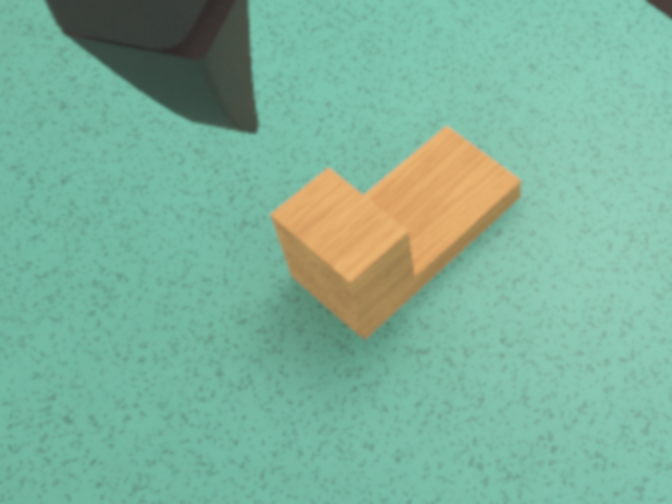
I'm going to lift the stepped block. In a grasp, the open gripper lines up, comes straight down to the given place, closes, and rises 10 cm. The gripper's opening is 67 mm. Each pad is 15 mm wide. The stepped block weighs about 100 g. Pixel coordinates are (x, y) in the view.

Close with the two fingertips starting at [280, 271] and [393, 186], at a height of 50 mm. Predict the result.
It's held firmly, and lifts cleanly.
